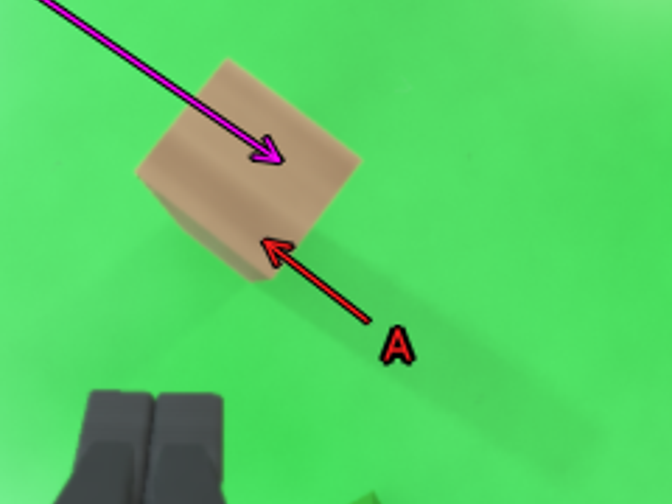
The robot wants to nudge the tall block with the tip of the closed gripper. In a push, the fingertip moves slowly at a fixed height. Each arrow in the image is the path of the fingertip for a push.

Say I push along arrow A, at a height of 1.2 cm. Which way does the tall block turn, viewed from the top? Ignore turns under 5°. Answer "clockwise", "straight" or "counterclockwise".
straight
